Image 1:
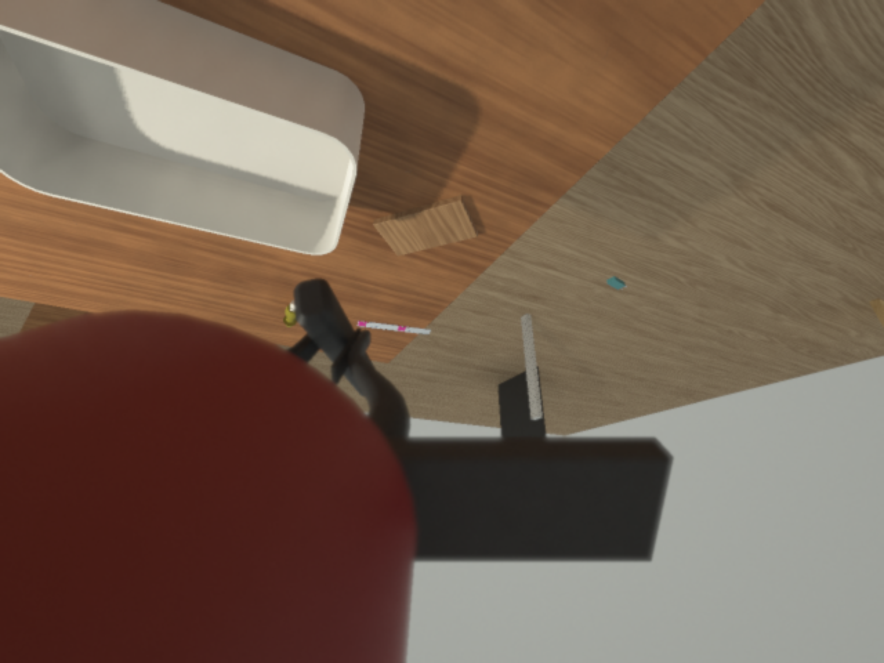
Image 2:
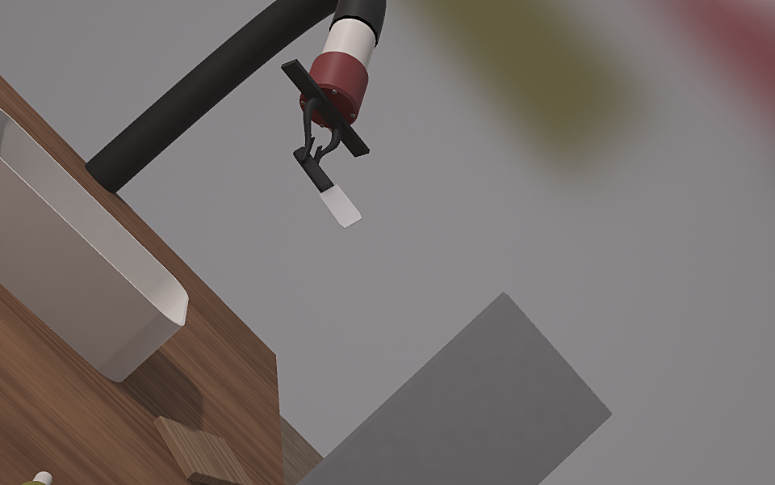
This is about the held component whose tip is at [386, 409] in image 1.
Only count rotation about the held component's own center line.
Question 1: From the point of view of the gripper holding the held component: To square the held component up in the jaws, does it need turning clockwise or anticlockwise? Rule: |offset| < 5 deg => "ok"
Clockwise
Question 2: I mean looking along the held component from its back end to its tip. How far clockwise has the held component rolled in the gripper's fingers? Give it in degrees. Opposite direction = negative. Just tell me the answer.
-12.3
